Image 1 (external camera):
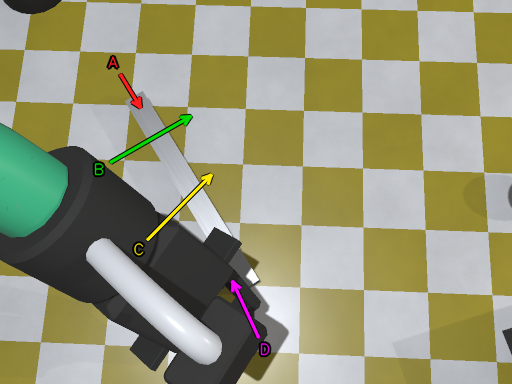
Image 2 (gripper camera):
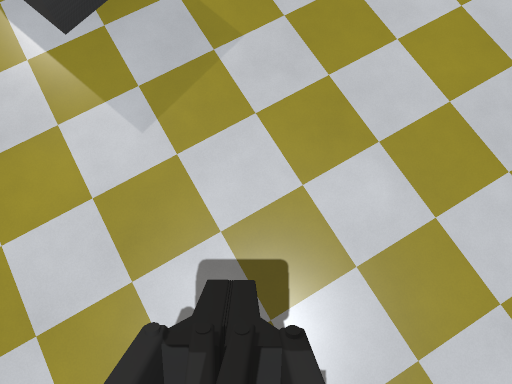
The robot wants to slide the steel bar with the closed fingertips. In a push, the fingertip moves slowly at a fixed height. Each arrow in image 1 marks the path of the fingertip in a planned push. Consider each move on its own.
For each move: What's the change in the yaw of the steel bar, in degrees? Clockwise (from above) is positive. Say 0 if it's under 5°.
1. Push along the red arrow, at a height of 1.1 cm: 0
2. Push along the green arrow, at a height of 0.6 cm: 26
